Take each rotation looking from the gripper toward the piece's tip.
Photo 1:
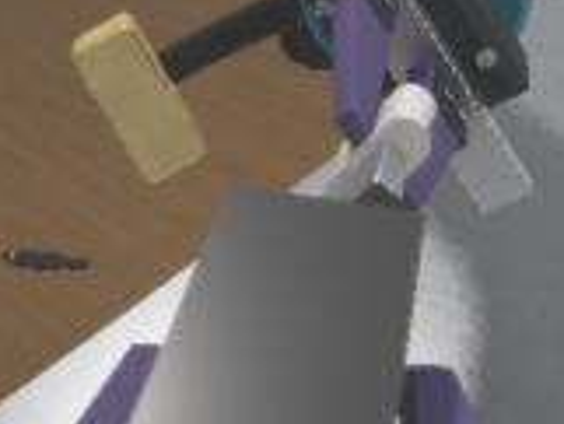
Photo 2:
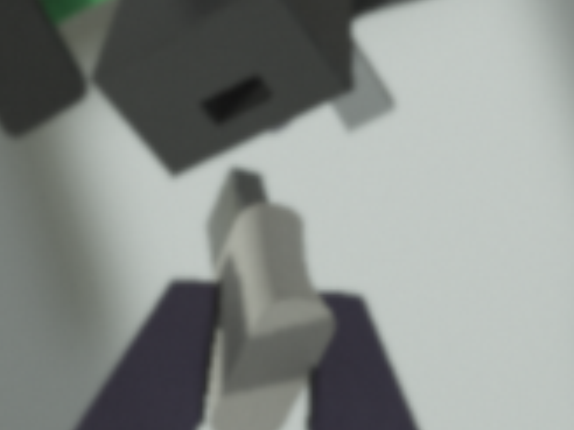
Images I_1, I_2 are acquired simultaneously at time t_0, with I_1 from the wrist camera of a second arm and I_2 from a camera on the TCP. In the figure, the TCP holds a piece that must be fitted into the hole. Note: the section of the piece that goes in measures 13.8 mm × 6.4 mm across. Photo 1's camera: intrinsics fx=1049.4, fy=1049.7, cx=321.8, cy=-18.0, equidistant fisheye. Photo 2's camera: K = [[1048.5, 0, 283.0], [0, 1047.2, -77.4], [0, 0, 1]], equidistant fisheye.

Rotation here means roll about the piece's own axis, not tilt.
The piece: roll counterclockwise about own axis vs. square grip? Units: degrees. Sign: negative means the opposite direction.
-17
